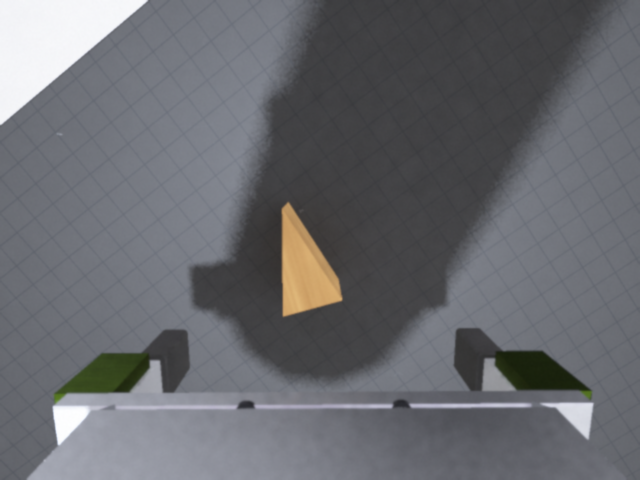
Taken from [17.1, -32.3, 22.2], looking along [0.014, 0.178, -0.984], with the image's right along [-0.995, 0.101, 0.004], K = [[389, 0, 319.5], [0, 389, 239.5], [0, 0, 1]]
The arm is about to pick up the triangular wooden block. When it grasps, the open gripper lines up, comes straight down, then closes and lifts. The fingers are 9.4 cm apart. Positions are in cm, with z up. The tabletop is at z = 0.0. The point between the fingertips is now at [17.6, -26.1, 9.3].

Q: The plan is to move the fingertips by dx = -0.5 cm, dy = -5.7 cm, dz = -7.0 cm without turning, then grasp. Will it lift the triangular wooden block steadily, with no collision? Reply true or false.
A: false

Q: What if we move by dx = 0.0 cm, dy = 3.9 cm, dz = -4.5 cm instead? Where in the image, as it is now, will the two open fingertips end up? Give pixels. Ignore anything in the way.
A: [232, 382] and [425, 381]

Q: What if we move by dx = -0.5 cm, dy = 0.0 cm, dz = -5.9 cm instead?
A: [237, 295] and [423, 293]

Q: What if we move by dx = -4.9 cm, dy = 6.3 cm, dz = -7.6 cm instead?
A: [334, 383] and [498, 382]

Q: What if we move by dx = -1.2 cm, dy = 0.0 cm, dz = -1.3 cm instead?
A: [230, 331] and [473, 330]

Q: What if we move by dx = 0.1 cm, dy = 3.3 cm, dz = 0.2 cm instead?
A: [198, 437] and [455, 435]

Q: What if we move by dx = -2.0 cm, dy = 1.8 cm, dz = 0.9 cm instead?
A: [248, 404] and [524, 403]
